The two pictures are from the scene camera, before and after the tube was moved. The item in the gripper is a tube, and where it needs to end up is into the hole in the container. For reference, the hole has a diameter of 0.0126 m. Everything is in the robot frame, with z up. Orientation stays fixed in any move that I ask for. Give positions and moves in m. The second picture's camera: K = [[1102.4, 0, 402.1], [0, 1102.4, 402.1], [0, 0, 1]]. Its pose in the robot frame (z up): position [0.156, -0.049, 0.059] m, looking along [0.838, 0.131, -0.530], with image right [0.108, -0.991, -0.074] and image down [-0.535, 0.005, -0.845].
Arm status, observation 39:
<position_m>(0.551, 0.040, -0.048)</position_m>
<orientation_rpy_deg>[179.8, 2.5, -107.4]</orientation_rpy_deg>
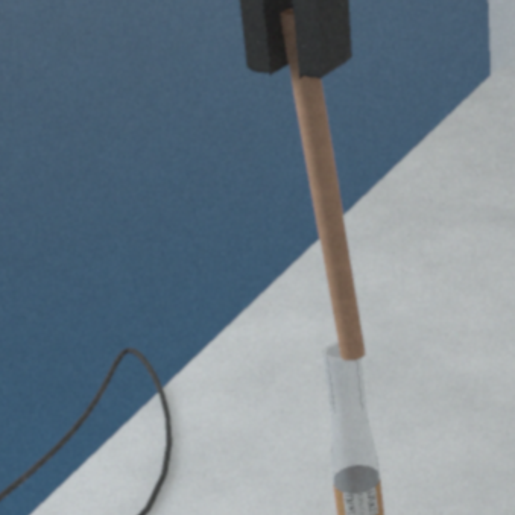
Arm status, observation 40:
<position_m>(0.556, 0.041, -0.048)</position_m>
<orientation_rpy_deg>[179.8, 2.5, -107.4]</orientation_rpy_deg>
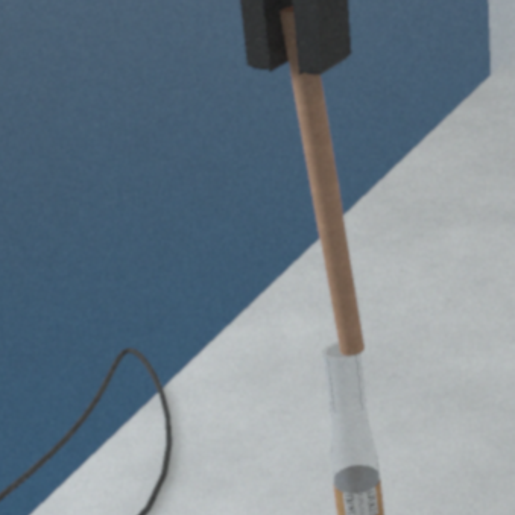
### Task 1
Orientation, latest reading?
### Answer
[179.8, 2.5, -107.4]
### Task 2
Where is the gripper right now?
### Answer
(0.556, 0.041, -0.048)
